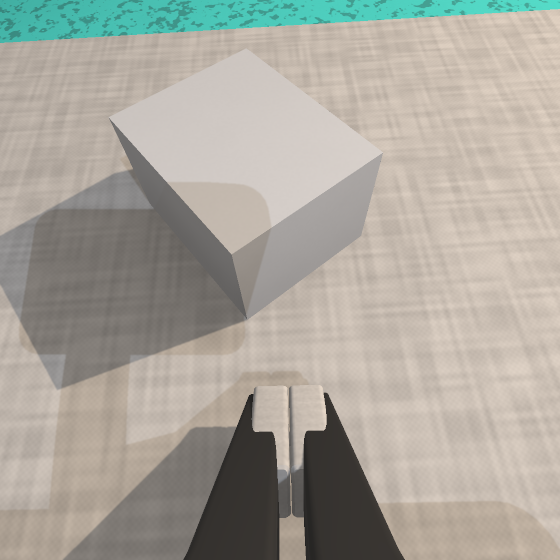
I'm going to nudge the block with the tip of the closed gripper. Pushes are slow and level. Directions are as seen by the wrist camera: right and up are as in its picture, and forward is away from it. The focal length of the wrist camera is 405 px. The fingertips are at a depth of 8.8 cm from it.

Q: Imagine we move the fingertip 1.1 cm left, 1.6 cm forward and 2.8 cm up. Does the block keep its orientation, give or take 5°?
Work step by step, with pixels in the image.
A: The push goes from (288, 407) to (245, 278).
In the image, it goes mostly up.
The center of mass is at (246, 182). Projected to the push's height, it's at (250, 204).
The push's line passes left of the center of mass.
Pushing up, left of the center of mass, turns it clockwise.
Answer: No
